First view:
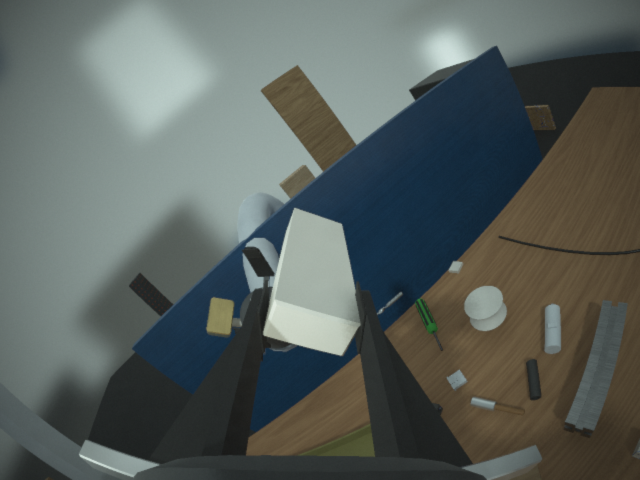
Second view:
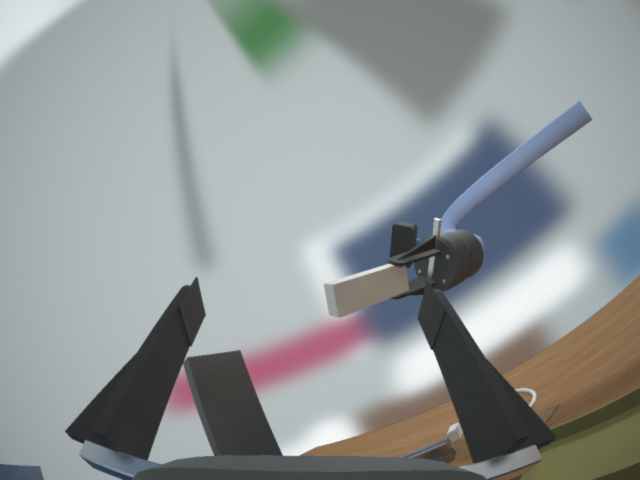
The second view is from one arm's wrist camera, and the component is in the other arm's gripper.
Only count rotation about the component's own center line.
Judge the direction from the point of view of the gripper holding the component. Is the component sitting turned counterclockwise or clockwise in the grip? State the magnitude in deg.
clockwise, 19°
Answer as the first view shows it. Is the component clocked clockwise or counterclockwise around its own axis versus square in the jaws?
clockwise
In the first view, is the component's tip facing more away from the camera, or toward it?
away
